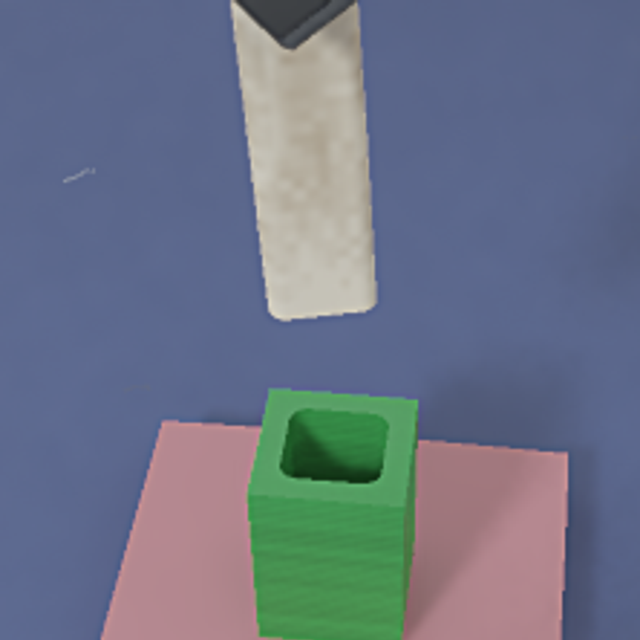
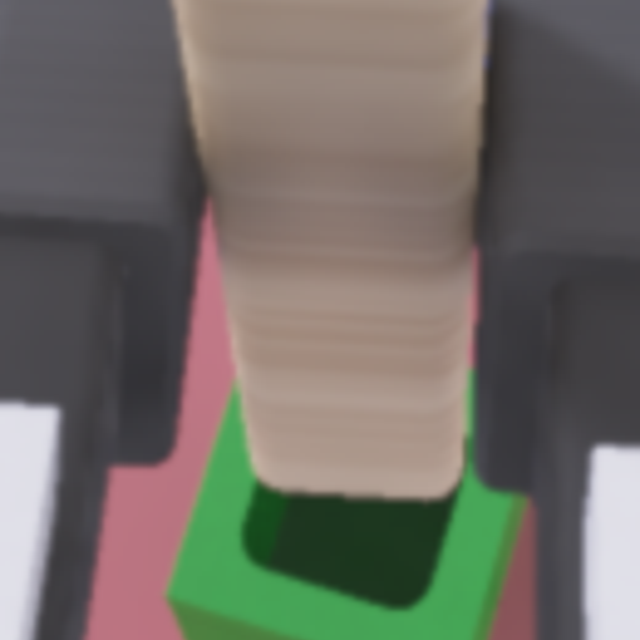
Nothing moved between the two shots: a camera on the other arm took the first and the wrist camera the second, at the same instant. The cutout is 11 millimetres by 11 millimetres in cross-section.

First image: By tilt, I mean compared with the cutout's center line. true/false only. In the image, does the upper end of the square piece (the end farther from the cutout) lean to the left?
true
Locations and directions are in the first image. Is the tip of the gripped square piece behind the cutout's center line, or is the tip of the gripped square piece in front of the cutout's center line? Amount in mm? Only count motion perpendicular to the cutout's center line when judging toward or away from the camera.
1 mm behind
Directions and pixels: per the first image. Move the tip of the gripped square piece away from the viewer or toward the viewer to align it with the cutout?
Toward
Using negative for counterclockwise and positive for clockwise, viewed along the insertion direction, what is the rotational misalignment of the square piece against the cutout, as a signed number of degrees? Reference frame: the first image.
-14°
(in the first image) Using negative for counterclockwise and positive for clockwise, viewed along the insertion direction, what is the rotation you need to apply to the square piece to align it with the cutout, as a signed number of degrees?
+14°
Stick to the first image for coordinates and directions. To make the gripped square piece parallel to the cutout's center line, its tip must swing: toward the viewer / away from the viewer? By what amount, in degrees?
0°
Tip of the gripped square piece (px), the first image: x=318, y=282
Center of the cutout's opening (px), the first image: x=334, y=445
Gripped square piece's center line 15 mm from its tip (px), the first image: x=307, y=156
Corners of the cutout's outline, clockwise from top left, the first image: x=291, y=407, x=390, y=415, x=380, y=485, x=277, y=477
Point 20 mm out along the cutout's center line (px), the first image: x=330, y=300
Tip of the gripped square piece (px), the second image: x=361, y=387
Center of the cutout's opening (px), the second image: x=356, y=491
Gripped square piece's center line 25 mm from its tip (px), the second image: x=354, y=243
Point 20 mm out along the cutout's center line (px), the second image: x=346, y=415
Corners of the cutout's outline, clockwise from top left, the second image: x=291, y=366, x=479, y=424, x=422, y=620, x=230, y=559
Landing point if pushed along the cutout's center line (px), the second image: x=370, y=473
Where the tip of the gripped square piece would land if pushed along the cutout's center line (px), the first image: x=324, y=441
